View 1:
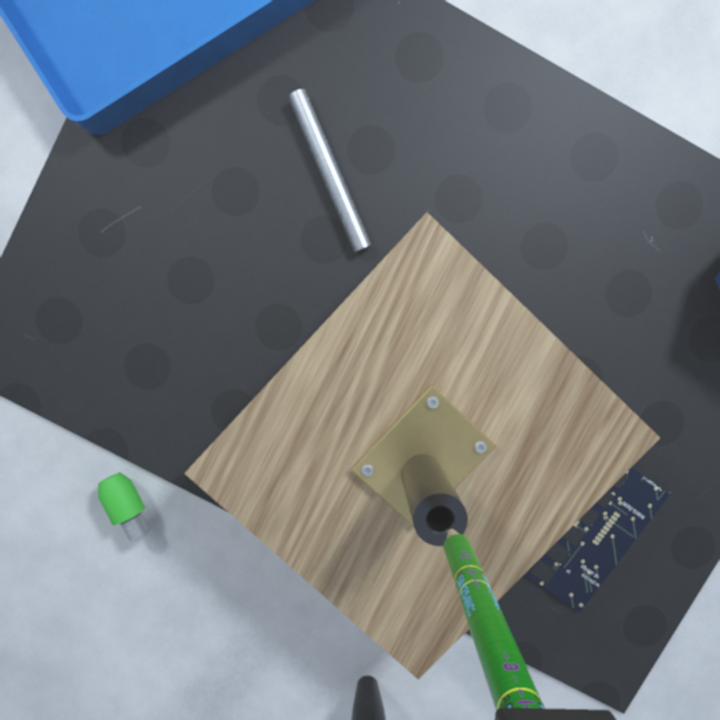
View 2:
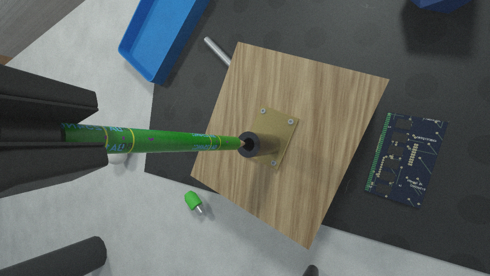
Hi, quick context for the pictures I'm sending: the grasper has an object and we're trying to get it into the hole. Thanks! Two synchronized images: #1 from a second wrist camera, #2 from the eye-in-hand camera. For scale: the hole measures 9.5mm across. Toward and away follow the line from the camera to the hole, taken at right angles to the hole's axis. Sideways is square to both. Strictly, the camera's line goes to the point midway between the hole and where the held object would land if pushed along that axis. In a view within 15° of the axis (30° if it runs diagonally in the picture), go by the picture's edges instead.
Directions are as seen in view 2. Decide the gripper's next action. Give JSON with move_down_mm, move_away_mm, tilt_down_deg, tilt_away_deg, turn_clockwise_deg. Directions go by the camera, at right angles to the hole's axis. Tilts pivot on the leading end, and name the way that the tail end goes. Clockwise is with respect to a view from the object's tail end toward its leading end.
{"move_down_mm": 0.8, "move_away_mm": 2.0, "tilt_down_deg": 1, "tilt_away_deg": -2, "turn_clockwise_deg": 0}
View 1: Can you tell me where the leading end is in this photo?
(449, 528)
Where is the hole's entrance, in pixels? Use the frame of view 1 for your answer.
(440, 519)
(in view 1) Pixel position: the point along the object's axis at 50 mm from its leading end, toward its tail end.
(478, 601)
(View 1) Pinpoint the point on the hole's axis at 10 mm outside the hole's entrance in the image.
(444, 531)
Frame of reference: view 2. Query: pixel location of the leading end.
(245, 143)
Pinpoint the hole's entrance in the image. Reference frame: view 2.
(247, 144)
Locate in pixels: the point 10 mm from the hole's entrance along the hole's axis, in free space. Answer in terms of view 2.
(242, 144)
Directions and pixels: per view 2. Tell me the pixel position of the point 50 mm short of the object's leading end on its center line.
(201, 142)
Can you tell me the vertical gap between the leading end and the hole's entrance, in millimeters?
7.9 mm
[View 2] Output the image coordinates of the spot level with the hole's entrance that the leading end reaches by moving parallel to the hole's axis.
(250, 143)
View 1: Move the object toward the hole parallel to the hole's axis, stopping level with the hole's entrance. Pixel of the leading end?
(446, 519)
